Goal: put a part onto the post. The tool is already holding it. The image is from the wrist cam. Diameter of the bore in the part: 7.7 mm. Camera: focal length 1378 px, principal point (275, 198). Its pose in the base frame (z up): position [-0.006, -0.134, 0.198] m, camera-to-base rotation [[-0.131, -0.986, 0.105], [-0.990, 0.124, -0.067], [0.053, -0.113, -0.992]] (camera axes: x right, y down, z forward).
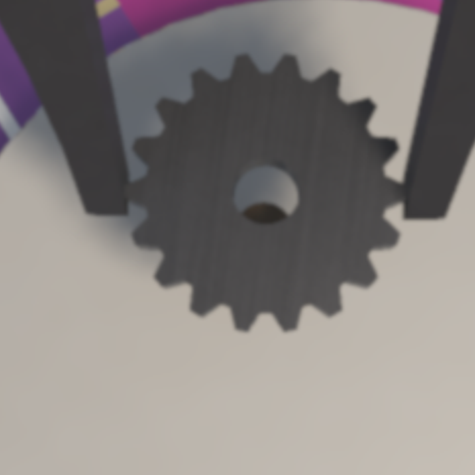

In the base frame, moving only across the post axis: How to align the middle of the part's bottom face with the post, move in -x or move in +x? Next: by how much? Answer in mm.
-x, 4 mm
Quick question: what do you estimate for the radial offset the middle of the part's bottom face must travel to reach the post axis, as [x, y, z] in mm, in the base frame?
[-3.9, 0.7, 0.0]
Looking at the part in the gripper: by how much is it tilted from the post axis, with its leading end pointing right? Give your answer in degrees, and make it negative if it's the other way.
3
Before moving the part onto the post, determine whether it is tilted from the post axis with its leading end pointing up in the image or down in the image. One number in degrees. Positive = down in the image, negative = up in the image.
0
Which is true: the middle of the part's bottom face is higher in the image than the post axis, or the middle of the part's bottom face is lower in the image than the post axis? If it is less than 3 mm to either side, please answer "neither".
higher
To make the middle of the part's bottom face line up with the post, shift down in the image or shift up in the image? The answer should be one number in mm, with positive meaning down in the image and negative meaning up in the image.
4
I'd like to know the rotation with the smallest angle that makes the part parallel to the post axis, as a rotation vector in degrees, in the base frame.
[3, 0, 0]
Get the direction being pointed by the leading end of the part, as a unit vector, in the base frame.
[0.00, -0.05, -1.00]
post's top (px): (264, 231)
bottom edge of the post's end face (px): (264, 261)
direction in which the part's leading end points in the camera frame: [-0.01, 0.11, 0.99]
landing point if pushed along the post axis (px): (265, 199)
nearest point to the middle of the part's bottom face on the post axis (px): (264, 231)
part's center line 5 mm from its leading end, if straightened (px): (267, 193)
